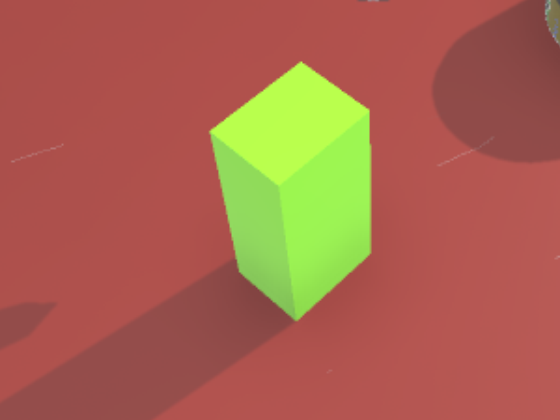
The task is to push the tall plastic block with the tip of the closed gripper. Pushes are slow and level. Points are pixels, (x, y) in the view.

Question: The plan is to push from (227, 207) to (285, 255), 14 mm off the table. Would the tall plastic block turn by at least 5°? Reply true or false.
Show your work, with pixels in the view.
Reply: In the view, it goes mostly right.
The center of mass is at (298, 198). Projected to the push's height, it's at (303, 244).
The push's line passes below the center of mass.
Pushing right, below the center of mass, turns it counterclockwise.
Answer: true
